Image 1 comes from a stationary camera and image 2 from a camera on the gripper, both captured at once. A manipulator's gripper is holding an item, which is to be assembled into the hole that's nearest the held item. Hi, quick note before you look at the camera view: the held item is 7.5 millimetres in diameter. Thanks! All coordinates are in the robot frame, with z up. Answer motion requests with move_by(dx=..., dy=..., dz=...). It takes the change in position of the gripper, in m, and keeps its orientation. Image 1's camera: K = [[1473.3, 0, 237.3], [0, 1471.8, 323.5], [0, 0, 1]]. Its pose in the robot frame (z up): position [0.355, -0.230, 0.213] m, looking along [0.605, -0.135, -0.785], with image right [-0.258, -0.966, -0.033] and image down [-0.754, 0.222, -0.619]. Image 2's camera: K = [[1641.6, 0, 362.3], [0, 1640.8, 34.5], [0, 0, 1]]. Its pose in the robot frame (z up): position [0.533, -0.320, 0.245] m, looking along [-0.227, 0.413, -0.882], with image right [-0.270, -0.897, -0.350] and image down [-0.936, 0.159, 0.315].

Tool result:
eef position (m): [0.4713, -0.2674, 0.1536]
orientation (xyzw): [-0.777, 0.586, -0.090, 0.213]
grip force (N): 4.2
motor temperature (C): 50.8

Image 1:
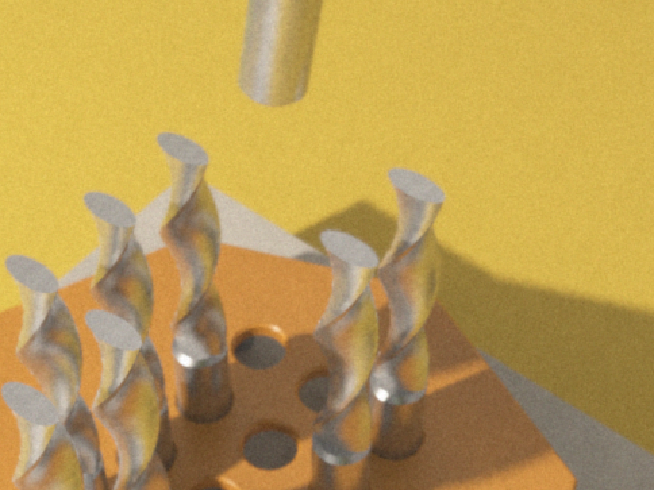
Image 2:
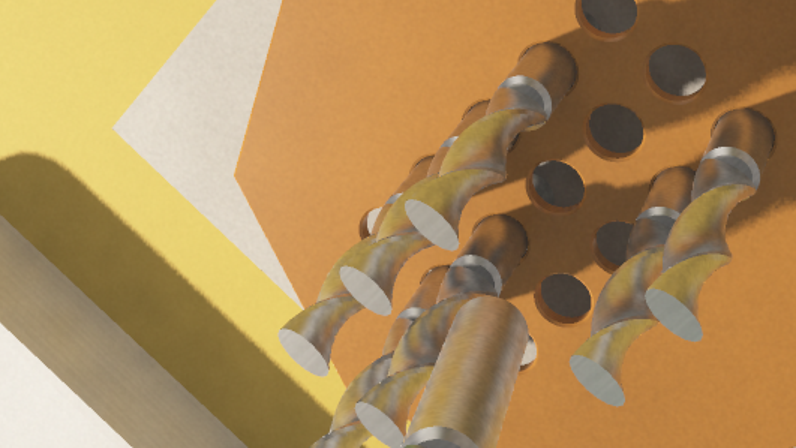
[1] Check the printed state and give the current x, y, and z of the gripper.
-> [0.4713, -0.2674, 0.1536]

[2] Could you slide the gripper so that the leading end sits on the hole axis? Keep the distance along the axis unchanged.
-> move_by(dx=-0.0033, dy=0.0021, dz=0.0000)
